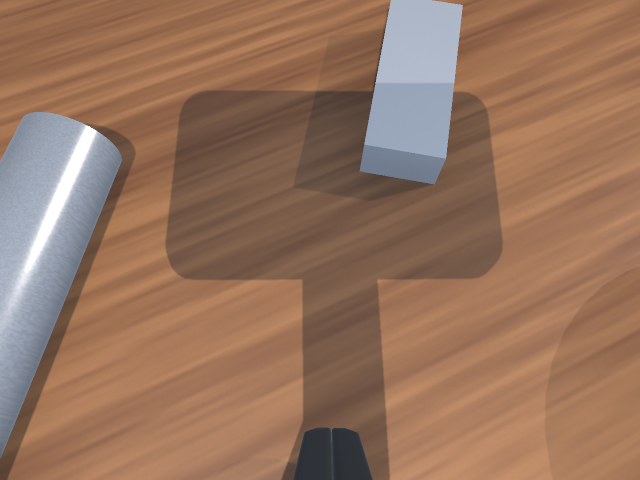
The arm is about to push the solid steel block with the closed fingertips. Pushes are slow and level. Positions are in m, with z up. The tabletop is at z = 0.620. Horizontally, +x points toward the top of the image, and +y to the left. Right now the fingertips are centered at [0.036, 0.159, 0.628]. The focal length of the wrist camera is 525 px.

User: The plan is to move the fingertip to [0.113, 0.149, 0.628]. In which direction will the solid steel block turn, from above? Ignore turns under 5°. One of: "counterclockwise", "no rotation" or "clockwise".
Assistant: clockwise
